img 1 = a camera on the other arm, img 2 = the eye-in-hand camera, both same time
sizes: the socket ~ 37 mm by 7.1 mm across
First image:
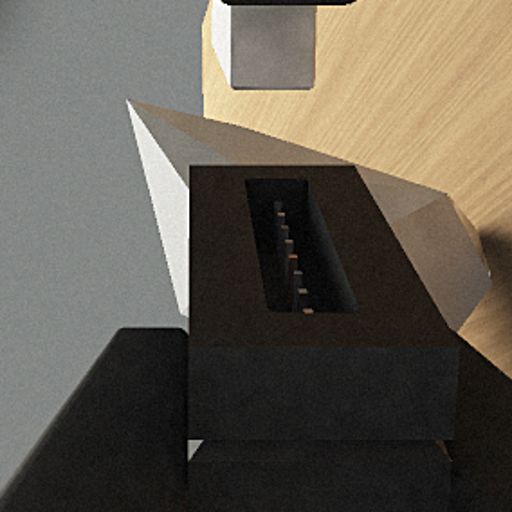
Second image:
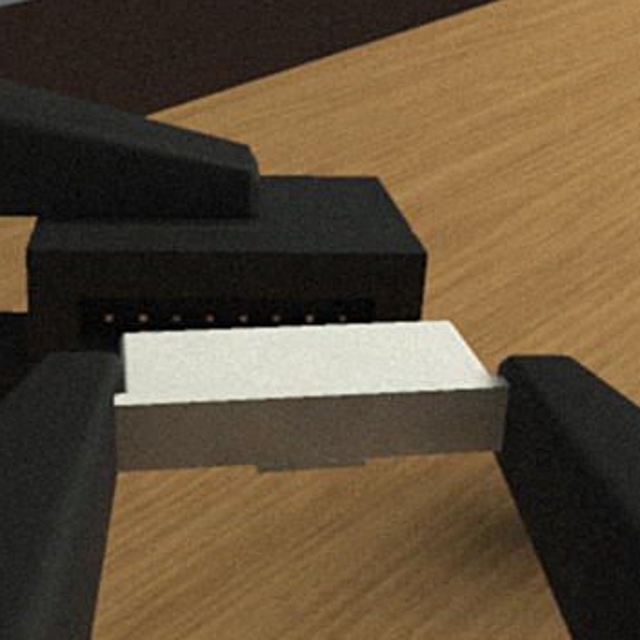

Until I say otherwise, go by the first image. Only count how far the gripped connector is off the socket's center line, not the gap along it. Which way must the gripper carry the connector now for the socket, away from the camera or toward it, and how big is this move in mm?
Toward the camera, 5.5 mm.
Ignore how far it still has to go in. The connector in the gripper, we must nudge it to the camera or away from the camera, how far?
To the camera, 5.5 mm.
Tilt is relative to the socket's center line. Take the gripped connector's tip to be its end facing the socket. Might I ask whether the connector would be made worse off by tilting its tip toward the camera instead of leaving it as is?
Yes
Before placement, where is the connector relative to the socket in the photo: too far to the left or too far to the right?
It's too far to the left.
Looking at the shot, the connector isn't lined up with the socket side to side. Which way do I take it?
Right
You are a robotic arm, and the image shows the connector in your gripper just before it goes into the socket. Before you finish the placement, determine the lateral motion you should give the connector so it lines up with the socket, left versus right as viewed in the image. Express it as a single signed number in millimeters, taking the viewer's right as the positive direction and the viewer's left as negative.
+3.8 mm
